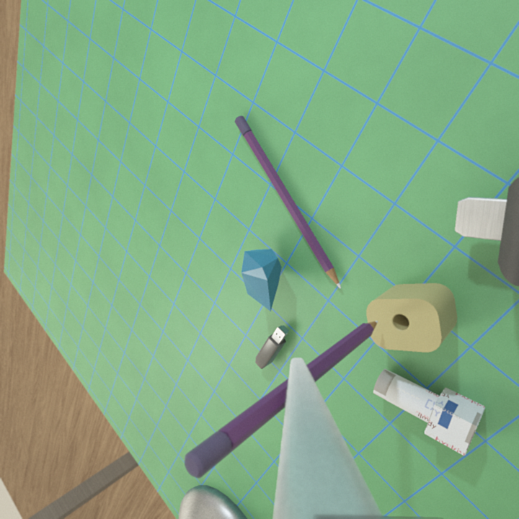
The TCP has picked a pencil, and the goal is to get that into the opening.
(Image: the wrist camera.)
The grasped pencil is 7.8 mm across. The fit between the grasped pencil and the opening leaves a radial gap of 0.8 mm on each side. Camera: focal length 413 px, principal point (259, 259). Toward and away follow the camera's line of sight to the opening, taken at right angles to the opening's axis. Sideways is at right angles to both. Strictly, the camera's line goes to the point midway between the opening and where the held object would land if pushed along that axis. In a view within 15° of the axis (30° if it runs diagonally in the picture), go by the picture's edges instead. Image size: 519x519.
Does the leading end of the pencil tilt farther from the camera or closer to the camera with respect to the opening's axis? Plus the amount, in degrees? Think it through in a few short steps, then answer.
If it were straight, the pencil would be seen about 32° from end-on
It's seen about 28° from end-on
Its rear end leans 32 - 28 = 4° closer to the camera, so its leading end points farther from the camera
Answer: 4 degrees farther
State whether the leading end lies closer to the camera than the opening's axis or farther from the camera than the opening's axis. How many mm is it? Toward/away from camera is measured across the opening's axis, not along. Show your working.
Leading end at (377, 321), opening at (400, 322)
Gap along the axis ≈ 6.7 mm
Pushed straight in, it lands at (382, 317)
Its miss has a component of 10.1 px farther from the camera
Scale that way ≈ 1.53 px/mm
Offset = 10.1 / 1.53 = 6.6 mm
Answer: 6.6 mm farther
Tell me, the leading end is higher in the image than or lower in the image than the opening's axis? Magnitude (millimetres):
8.7 mm higher
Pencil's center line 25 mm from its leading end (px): (359, 335)
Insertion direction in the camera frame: [0.62, -0.23, 0.75]
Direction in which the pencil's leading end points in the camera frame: [0.60, -0.17, 0.78]
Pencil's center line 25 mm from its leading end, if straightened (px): (357, 337)
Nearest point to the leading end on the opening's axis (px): (396, 326)
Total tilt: 4 degrees
